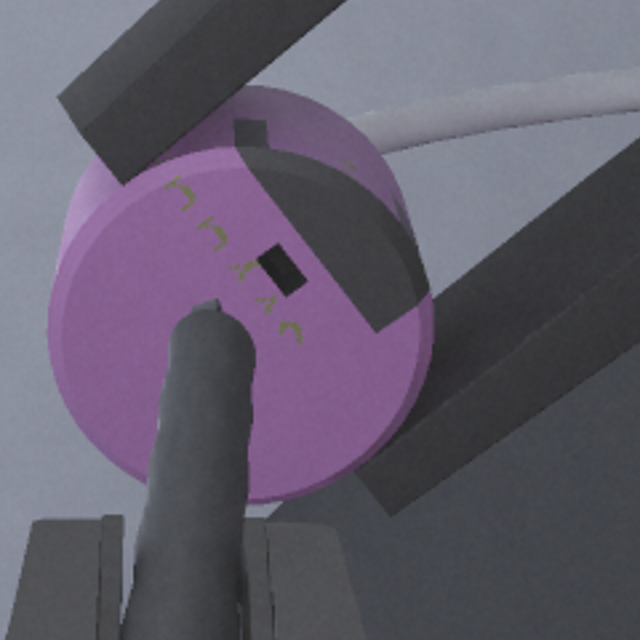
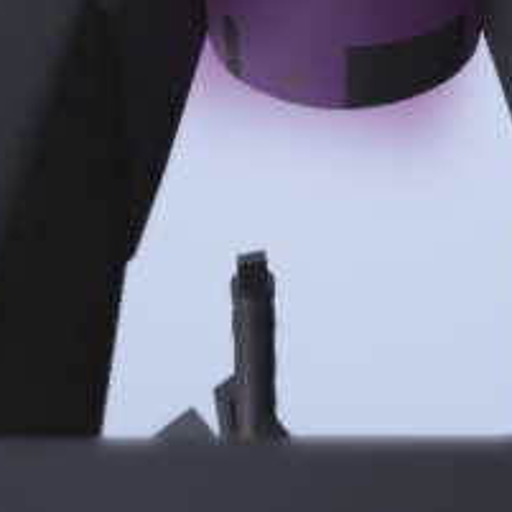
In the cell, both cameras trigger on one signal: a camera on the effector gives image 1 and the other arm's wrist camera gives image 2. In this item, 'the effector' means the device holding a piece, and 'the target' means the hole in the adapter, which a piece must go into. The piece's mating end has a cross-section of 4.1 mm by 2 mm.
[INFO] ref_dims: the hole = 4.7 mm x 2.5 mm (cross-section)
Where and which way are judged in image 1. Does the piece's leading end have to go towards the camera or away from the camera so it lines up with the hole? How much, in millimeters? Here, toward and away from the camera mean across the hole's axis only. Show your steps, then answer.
Image 1: tip at (215, 326), hole at (282, 270)
Image 2: tip at (252, 257), hole at (319, 63)
Let g be the gap along the axis, d the offset away from image 1's camera, and s the offset to the right in image 1
s ≈ -5.6 mm
In image 1 it looks 3.4 mm out along the axis: 0.35 g + 0.94 d + 0.04 s = 3.4
In image 2 it looks 27.3 mm out along the axis: 0.8 g - 0.31 d + 0.51 s = 27.3
Solving: g = 34.2 mm, d = -8.9 mm
Answer: 8.9 mm away
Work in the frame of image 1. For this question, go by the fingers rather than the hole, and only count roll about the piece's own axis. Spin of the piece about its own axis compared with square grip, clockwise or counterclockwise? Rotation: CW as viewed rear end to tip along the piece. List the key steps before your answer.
Across its tip, its midline runs from (202, 331) to (228, 322)
Square in the fingers, that would run from (201, 326) to (228, 327)
So it's rolled about 23° counterclockwise
Answer: counterclockwise
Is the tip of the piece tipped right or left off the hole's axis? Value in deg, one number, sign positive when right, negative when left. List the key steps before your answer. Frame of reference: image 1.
Tip at (215, 326)
30 mm back along its center line: (194, 519)
If it were straight, that would be at (218, 525)
The difference has a component of 23.3 px left
At about 17.53 px/mm, that's 23.3 / 17.53 = 1.3 mm
Its rear end leans asin(1.3 / 30) = 2° that way, so its tip points right
Answer: 2
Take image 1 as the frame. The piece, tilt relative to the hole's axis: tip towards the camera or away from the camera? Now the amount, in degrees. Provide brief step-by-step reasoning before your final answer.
Tip at (215, 326)
30 mm back along its center line: (194, 519)
If it were straight, that would be at (218, 525)
The difference has a component of 7.9 px towards the camera
At about 15.45 px/mm, that's 7.9 / 15.45 = 0.5 mm
Its rear end leans asin(0.5 / 30) = 1° that way, so its tip points away from the camera
Answer: 1° away
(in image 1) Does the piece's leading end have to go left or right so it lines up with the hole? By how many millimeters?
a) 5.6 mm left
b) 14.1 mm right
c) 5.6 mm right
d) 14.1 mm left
c
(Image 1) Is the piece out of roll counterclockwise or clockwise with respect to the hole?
clockwise
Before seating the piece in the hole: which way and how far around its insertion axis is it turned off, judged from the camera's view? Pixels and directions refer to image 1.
clockwise 16°
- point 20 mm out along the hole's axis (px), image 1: (291, 358)
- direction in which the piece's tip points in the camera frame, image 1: [0.09, -0.46, 0.88]
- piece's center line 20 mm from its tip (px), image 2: (254, 346)
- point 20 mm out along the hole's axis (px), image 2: (322, 182)
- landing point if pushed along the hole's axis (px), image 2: (236, 65)
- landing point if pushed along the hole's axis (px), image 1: (213, 179)
